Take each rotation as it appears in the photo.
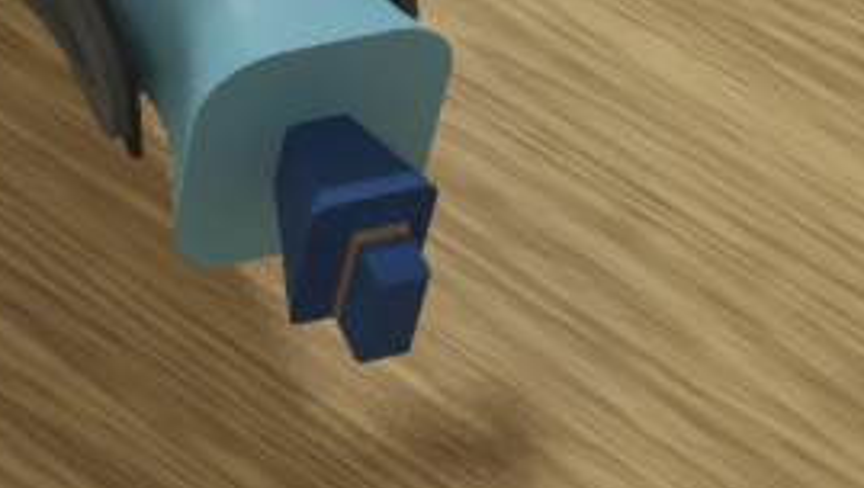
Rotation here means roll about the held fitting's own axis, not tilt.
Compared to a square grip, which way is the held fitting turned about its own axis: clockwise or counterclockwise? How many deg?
Clockwise, 9°
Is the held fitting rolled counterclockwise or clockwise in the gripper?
Clockwise
